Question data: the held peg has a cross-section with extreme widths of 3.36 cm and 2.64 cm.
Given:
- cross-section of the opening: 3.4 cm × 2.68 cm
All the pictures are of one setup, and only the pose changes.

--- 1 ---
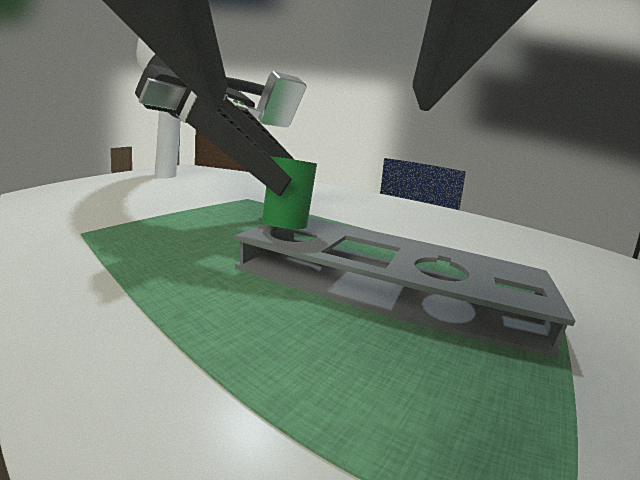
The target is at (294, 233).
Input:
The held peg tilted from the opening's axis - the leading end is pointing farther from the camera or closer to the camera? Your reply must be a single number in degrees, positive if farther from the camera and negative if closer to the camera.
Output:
-5
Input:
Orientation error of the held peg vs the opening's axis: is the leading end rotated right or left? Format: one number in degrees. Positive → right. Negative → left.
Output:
-5
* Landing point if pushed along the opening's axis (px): (284, 231)
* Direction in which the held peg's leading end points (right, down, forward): [-0.16, 0.96, 0.23]

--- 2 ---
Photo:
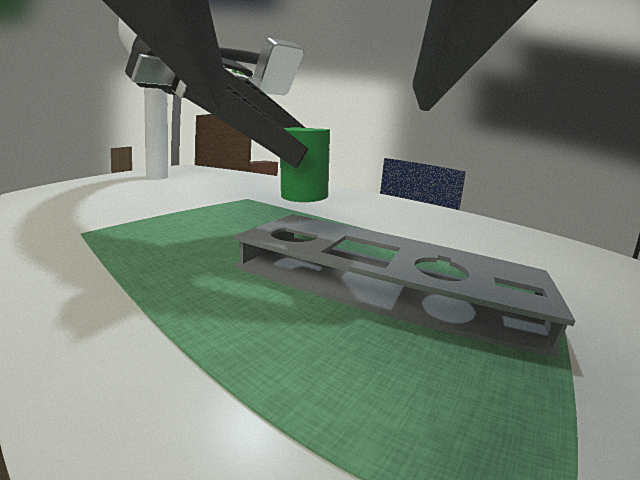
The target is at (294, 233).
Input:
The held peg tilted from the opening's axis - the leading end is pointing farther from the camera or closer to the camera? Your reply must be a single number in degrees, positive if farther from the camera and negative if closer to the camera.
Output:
6
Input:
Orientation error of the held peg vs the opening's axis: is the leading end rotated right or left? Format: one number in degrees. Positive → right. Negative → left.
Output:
4
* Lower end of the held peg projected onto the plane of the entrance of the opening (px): (302, 233)
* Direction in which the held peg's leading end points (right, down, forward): [-0.02, 0.91, 0.42]

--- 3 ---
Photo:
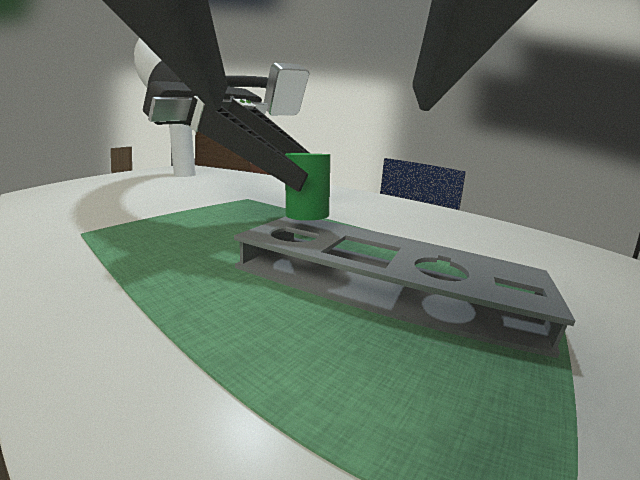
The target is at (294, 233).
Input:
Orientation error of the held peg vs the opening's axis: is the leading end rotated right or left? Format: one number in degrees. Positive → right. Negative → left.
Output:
4
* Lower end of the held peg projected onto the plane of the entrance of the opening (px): (306, 227)
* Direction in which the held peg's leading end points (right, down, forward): [-0.01, 0.94, 0.33]
